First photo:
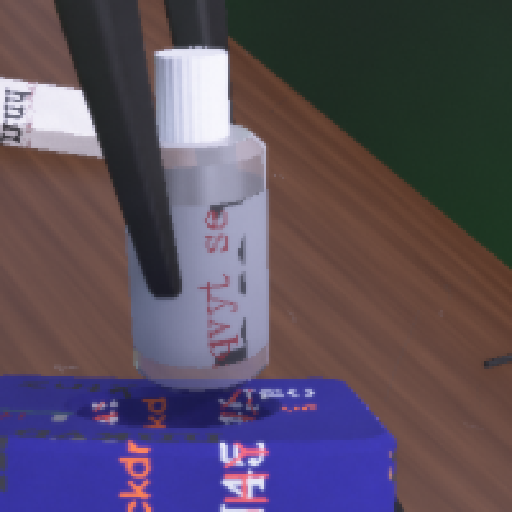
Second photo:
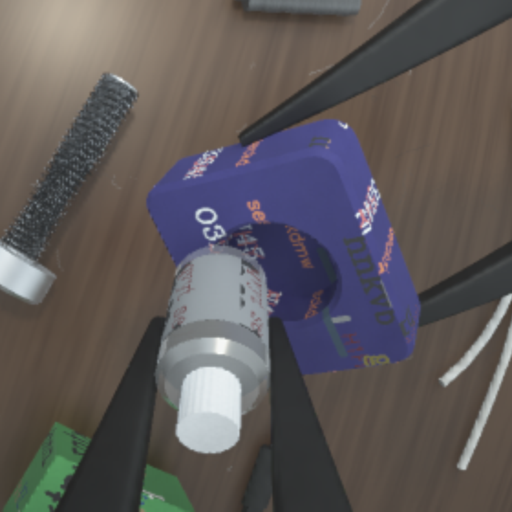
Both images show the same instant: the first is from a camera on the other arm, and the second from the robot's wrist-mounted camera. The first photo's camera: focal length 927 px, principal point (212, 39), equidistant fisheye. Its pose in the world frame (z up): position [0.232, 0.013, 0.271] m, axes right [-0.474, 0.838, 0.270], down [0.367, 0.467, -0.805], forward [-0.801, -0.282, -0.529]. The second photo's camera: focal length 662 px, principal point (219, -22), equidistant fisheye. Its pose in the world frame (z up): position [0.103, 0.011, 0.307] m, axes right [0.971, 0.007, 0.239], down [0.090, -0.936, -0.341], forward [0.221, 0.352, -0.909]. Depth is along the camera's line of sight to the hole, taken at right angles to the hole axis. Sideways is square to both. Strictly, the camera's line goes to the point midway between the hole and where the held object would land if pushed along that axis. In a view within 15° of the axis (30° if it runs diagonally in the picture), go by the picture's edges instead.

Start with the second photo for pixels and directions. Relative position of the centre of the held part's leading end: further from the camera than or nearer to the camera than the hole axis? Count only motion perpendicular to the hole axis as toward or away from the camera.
further
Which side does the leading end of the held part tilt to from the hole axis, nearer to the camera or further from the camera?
further
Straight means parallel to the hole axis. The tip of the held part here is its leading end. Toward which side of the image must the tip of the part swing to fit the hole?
Right
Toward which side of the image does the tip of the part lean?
Left
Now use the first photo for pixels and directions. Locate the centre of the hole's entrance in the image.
(173, 404)
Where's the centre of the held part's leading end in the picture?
(202, 369)
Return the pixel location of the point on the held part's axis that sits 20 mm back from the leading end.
(197, 251)
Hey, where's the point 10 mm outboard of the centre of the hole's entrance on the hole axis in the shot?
(173, 337)
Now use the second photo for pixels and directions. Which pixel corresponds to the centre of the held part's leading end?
(220, 280)
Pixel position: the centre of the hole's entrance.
(274, 278)
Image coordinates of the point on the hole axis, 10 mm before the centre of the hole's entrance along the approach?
(261, 304)
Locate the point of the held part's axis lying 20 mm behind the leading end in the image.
(216, 331)
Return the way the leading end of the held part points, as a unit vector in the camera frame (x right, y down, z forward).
[0.04, -0.11, 0.99]
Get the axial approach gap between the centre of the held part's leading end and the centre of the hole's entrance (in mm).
3.6 mm
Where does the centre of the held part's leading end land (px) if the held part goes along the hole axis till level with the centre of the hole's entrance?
(225, 271)
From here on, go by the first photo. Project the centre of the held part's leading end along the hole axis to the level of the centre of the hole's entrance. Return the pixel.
(202, 391)
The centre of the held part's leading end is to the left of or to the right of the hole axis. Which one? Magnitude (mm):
right, 4.3 mm
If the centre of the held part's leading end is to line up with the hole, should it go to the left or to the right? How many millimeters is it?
left, 4.3 mm
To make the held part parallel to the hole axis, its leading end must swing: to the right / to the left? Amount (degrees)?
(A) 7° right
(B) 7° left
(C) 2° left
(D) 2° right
C
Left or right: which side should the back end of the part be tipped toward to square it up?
Right
